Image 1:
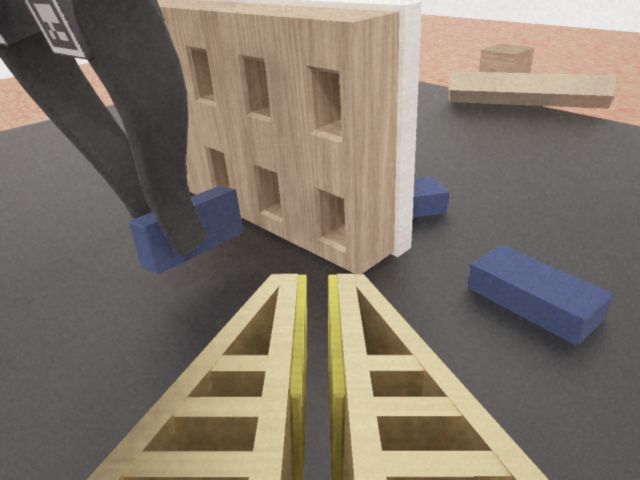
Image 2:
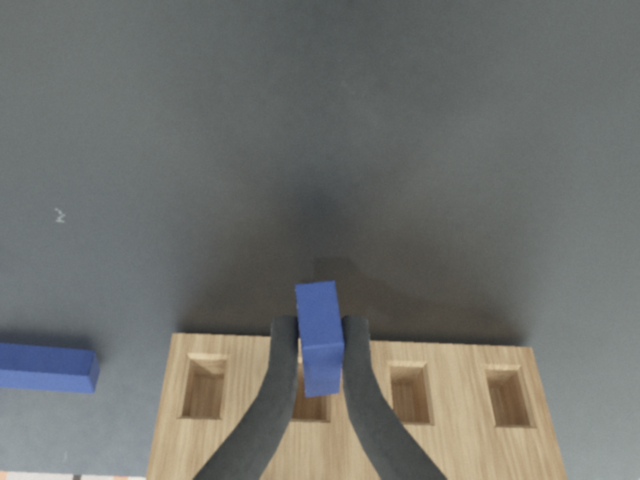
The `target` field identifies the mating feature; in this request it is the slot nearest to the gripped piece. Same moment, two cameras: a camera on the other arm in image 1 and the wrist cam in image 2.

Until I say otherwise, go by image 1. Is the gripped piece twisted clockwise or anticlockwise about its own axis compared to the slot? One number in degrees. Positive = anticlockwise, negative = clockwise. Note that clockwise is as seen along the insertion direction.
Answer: +7
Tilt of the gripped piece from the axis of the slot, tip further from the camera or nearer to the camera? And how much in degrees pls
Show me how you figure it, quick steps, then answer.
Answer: If it were straight, the gripped piece would be seen about 61° from end-on
It's seen about 55° from end-on
Its rear end leans 61 - 55 = 6° nearer to the camera, so its tip points further from the camera
Answer: 6 degrees further
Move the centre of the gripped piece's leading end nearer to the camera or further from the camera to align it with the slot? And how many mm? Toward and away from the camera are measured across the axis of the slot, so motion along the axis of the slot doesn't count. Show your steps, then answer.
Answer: Image 1: tip at (232, 208), slot at (268, 194)
Image 2: tip at (319, 367), slot at (308, 388)
Let g be the gap along the axis, d the offset away from image 1's camera, and s the offset downward in image 1
s ≈ -0.8 mm
In image 1 it looks 16.0 mm out along the axis: 0.84 g + 0.54 d = 16.0
In image 2 it looks 2.0 mm across the axis (right is positive): 0.75 d - 0.66 s = 2.0
Solving: g = 17.8 mm, d = 2.0 mm
Answer: 2.0 mm nearer
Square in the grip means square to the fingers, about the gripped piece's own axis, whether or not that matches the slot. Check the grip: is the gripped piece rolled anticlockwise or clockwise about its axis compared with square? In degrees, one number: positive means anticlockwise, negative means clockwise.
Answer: +7
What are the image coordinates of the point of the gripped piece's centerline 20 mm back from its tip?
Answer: (192, 226)
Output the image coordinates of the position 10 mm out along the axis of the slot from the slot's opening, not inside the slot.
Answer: (249, 202)
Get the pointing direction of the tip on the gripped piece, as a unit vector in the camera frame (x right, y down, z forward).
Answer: [0.63, -0.38, 0.68]
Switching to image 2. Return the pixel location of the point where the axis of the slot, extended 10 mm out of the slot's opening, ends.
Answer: (310, 377)
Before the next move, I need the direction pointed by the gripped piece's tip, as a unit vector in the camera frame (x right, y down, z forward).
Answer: [0.00, 0.55, 0.84]
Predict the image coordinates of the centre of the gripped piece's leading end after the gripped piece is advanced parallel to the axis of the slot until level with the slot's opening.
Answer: (314, 387)
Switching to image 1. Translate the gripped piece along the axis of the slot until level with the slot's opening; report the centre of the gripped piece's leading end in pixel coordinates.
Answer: (265, 193)
